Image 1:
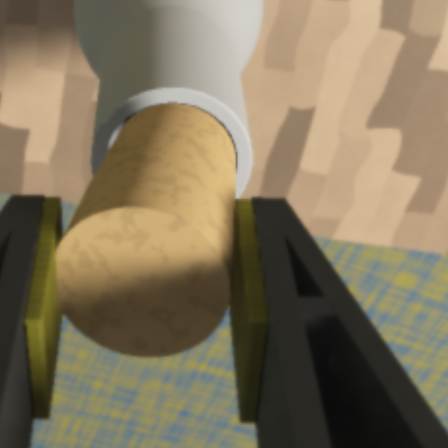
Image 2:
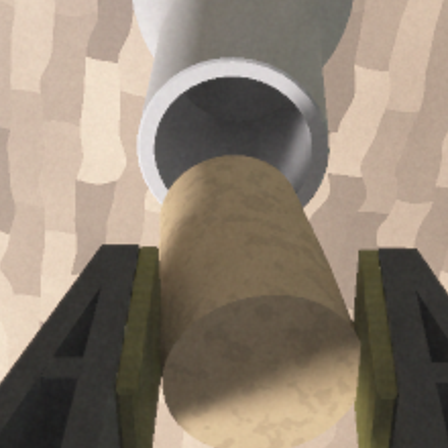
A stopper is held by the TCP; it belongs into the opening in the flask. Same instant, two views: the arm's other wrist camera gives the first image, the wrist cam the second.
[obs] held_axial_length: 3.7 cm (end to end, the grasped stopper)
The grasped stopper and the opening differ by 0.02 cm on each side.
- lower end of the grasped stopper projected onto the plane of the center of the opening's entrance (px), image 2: (231, 188)
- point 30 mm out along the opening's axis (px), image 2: (226, 258)
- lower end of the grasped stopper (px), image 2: (229, 219)
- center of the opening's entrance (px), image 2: (233, 153)
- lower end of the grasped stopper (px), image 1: (174, 161)

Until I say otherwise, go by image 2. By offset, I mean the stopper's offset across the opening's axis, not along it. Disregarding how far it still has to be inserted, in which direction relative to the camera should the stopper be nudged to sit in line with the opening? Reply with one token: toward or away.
toward
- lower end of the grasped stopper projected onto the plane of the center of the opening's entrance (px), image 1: (173, 134)
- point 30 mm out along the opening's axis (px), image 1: (173, 260)

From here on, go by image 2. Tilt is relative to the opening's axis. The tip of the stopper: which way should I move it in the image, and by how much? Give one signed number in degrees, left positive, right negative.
-8°

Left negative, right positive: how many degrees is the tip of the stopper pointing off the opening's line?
-8°

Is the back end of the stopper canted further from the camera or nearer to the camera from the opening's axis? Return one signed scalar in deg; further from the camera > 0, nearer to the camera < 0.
1
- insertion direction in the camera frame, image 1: [0.03, -0.64, 0.76]
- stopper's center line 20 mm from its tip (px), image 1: (157, 222)
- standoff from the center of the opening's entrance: 9.5 mm
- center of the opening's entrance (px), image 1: (171, 164)

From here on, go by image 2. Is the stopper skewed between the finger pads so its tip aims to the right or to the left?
left

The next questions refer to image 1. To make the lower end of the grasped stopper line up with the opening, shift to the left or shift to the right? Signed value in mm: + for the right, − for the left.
-0.5

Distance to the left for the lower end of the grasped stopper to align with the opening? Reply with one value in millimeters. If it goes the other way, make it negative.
0.5
